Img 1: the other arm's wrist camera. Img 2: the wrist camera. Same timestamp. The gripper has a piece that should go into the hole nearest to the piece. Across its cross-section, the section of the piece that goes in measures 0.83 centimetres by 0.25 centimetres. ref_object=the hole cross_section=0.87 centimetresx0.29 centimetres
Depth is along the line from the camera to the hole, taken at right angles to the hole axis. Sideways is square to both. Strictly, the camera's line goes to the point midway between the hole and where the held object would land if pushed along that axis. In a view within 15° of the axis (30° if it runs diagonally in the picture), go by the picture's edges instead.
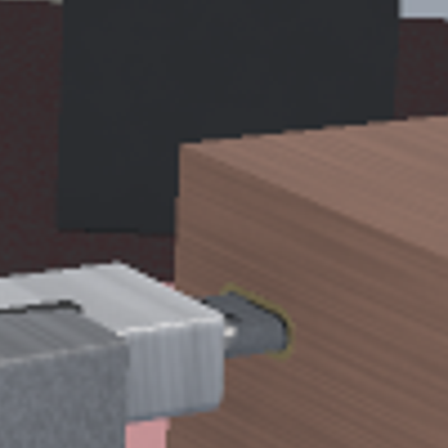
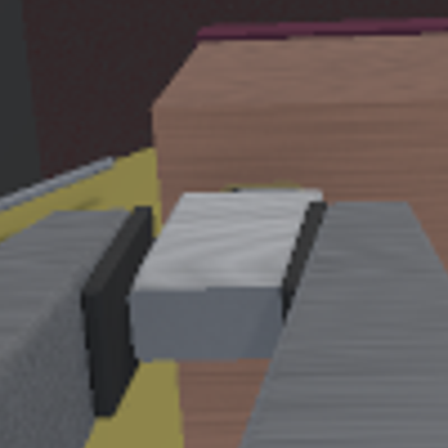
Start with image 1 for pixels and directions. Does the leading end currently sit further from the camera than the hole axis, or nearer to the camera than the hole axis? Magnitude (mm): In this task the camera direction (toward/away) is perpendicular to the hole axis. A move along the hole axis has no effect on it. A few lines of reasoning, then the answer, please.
Image 1: leading end at (254, 321), hole at (255, 321)
Image 2: leading end at (263, 201), hole at (263, 201)
Let g be the gap along the axis, d the offset away from image 1's camera, and s the offset downward in image 1
s ≈ 0.0 mm
In image 1 it looks 0.1 mm out along the axis: 0.84 g + 0.55 d = 0.1
In image 2 it looks 0.0 mm across the axis (right is positive): -0.69 d + 0.73 s = 0.0
Solving: g = 0.1 mm, d = 0.0 mm
Final answer: 0.0 mm
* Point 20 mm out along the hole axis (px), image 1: (12, 357)
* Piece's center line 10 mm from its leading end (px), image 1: (135, 339)
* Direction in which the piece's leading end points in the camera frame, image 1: [0.85, -0.13, 0.52]
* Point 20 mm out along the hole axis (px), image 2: (235, 266)
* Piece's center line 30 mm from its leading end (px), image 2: (219, 305)
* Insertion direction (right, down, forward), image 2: [0.03, -0.31, 0.95]
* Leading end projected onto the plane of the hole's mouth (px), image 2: (263, 200)
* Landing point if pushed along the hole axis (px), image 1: (255, 321)
